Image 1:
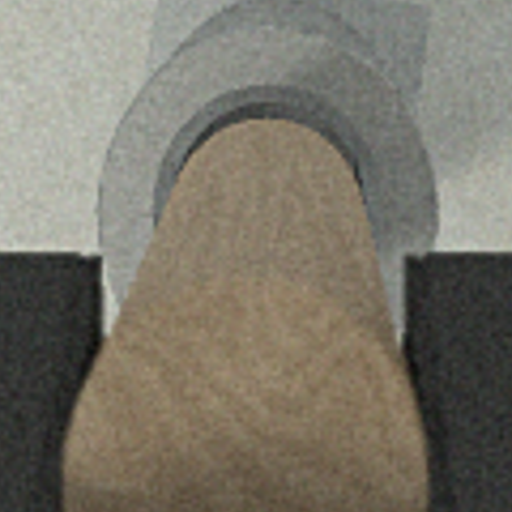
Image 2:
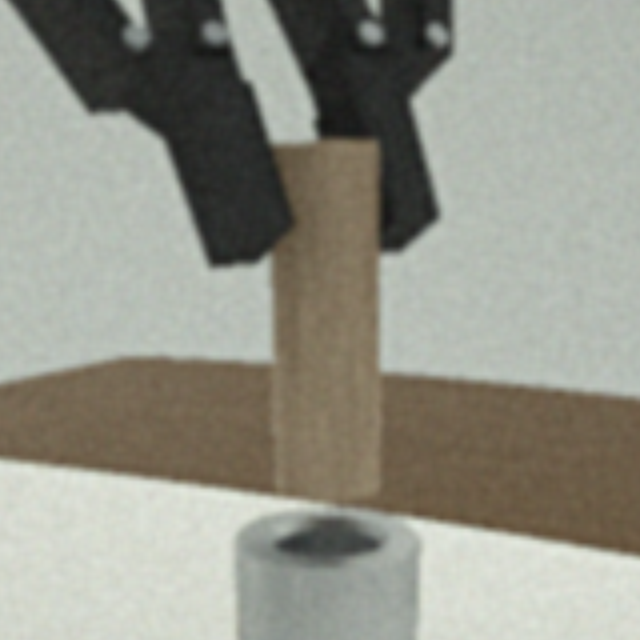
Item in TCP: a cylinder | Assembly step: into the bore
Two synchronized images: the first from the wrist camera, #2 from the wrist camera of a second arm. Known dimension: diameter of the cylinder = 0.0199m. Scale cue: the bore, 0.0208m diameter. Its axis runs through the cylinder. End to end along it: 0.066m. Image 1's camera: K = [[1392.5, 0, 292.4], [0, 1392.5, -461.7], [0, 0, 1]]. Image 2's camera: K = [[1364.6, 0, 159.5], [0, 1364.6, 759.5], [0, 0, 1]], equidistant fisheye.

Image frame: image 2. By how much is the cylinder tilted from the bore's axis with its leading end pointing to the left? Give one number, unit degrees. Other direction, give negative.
0
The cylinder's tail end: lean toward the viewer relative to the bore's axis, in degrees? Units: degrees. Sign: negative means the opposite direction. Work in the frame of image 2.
0
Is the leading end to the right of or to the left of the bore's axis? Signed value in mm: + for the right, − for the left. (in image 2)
+0.2
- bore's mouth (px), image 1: [268, 208]
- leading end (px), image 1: [266, 225]
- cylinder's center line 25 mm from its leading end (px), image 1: [261, 288]
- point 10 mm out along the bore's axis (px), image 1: [266, 228]
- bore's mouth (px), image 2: [327, 535]
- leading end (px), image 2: [327, 486]
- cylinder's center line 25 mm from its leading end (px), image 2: [326, 359]
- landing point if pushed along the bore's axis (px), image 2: [328, 536]
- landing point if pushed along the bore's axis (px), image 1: [268, 204]
